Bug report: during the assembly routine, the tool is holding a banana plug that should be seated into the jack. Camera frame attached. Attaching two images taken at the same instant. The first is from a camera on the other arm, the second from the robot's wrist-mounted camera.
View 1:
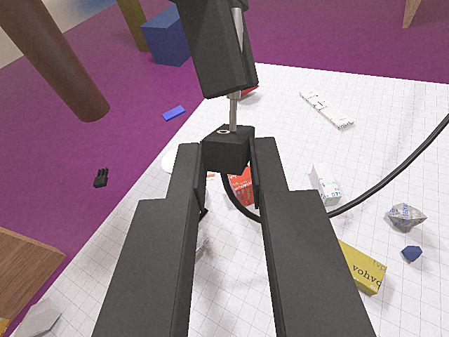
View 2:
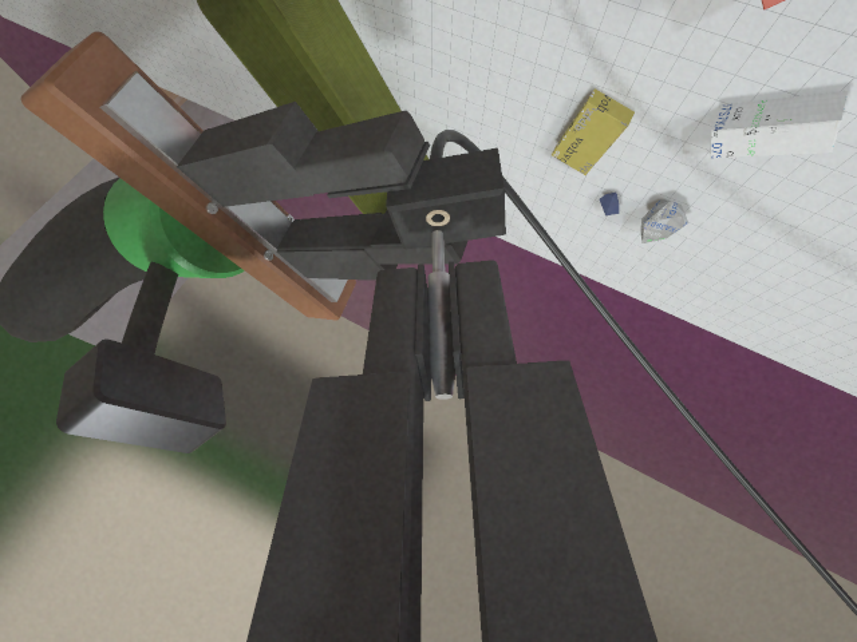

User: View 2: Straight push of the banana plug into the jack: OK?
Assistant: No. Move the banana plug 6.1 mm towards the camera. Then slide it straight in.
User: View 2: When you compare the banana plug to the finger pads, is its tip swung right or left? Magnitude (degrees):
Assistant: right, 1°
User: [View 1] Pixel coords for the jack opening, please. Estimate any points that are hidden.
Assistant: x=223, y=131
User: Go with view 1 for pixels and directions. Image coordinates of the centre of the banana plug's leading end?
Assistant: x=232, y=131
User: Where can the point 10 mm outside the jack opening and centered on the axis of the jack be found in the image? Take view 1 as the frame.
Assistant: x=223, y=114
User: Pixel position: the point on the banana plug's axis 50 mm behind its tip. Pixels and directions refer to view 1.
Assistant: x=235, y=26
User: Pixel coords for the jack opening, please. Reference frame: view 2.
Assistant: x=438, y=218
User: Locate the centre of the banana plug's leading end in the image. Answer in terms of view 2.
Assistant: x=437, y=232
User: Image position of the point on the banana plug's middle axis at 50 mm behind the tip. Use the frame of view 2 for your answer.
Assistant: x=443, y=373
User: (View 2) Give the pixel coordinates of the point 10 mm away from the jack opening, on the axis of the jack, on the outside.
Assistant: x=439, y=242
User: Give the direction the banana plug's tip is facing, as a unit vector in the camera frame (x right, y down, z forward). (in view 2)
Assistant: [-0.02, -0.89, 0.46]
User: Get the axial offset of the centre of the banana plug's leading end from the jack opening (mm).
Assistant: 0.9 mm
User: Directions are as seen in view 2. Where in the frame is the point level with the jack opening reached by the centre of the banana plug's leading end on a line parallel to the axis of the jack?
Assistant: x=437, y=230
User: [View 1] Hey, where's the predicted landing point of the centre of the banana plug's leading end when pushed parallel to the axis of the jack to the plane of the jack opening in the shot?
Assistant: x=232, y=133
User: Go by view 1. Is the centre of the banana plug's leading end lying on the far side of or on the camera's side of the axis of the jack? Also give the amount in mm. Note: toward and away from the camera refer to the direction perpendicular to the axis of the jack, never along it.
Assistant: camera's side, 2.9 mm
